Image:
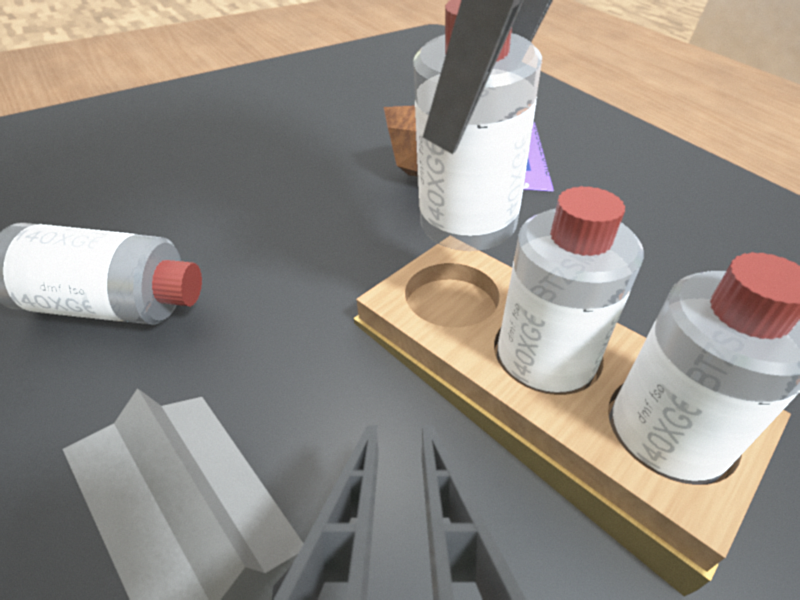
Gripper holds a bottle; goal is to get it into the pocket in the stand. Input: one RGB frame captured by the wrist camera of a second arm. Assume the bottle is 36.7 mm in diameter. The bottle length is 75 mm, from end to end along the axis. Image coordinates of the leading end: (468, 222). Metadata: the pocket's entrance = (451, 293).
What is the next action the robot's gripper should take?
Tilt the bottle's rear end 5.3° to the far side, pivoting on its leading end. Shift the bottle 4.1 mm left and 3.8 mm to the near side. Then guide it straight in.

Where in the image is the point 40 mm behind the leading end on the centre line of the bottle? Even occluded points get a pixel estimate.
(473, 125)

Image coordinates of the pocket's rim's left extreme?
(405, 289)

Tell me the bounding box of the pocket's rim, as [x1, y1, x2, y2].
[405, 263, 499, 327]

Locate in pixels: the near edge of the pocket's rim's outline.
(448, 327)

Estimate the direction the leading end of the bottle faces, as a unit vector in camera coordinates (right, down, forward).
[0.07, 0.66, 0.75]

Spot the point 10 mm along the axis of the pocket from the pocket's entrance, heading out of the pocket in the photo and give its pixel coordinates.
(453, 275)

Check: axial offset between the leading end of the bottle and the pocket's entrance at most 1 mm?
no

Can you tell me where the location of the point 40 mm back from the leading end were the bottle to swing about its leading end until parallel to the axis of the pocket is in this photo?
(477, 120)
